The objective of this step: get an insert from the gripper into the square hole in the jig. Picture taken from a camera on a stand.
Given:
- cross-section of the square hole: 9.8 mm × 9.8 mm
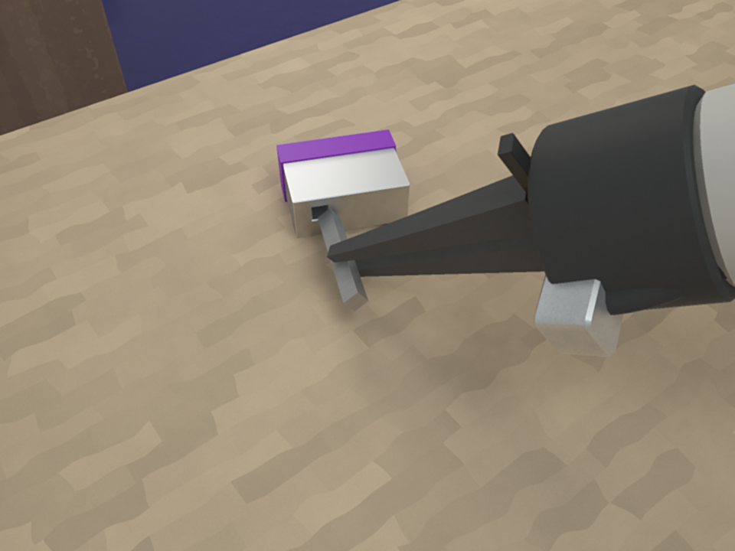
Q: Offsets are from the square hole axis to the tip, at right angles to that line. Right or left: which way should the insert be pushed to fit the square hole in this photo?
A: It should be pushed to the left.

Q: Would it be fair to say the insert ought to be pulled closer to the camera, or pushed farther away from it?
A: pulled

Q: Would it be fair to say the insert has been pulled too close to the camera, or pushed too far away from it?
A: pushed

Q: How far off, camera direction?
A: 4 mm too far from the camera.

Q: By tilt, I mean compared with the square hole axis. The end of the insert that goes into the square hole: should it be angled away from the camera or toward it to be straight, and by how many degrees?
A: Toward the camera, 4°
